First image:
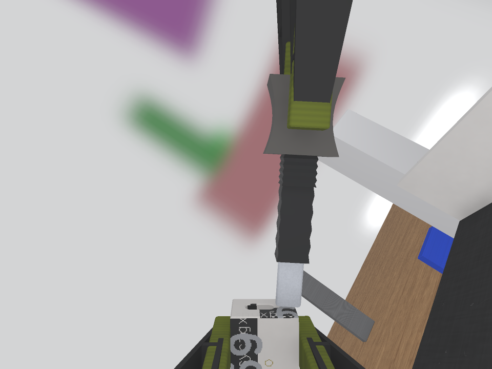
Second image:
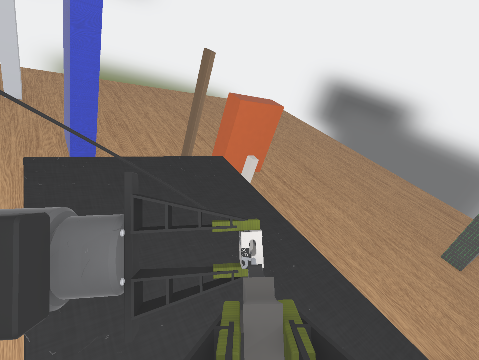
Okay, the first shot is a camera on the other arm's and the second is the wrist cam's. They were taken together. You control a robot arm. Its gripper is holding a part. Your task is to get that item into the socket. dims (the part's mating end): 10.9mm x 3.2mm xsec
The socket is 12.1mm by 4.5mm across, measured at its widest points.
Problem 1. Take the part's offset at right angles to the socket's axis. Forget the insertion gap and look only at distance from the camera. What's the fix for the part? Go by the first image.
Move it toward the camera.
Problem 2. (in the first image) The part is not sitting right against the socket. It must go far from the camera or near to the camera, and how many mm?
Near to the camera, by 1.3 mm.
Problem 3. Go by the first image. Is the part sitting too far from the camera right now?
Yes
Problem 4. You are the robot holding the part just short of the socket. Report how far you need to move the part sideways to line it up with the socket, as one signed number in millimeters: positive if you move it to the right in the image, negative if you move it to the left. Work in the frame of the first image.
-12.1 mm
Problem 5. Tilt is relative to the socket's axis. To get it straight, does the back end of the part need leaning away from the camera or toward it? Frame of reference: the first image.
Away from the camera
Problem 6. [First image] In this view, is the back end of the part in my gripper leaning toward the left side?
No
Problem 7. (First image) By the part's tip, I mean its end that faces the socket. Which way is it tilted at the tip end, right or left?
left
